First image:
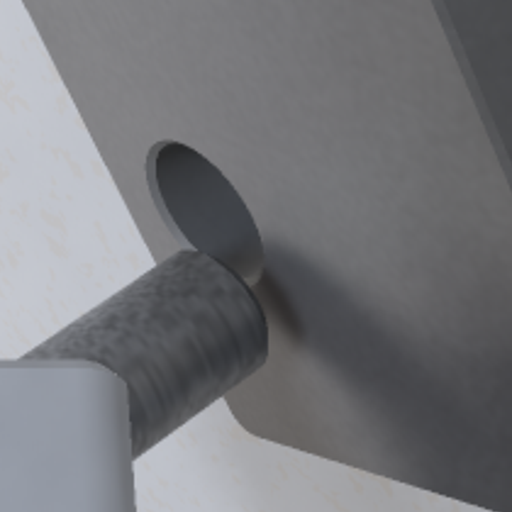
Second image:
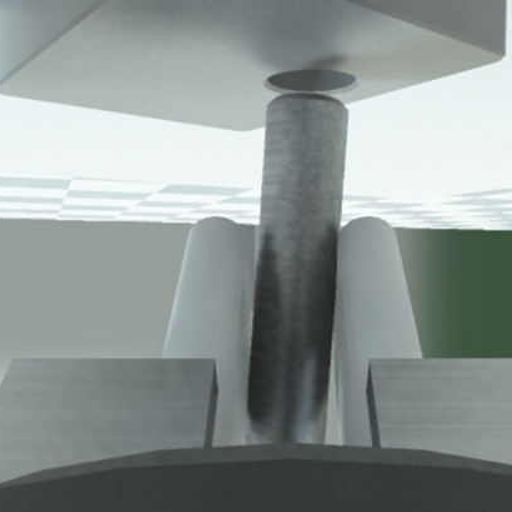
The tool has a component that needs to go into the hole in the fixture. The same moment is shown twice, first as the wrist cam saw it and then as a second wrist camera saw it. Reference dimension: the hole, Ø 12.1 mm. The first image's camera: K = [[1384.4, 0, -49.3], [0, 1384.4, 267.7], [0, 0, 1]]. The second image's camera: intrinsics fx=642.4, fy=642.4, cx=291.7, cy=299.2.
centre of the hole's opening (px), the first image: (202, 214)
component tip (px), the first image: (225, 304)
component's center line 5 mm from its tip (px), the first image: (175, 339)
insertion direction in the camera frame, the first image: [0.80, -0.53, 0.29]
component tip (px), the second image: (308, 101)
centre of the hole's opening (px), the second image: (311, 83)
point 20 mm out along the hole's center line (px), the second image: (311, 231)
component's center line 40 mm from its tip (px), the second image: (286, 416)
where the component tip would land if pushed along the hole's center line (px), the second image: (308, 68)
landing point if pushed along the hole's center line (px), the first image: (266, 274)

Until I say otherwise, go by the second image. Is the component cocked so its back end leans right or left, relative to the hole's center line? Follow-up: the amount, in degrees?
left, 4°

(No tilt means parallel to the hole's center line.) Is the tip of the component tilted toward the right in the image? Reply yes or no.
yes

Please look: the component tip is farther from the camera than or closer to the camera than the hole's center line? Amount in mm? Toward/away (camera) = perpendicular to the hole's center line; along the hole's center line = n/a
closer, 6.9 mm

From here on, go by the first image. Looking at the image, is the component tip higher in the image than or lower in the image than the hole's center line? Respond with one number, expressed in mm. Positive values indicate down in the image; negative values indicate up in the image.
6.4

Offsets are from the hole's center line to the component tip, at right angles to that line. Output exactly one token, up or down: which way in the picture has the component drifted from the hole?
down

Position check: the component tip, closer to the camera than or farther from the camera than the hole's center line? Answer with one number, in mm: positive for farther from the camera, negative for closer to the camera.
-2.6

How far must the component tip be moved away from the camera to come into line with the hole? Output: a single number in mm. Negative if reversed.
2.6
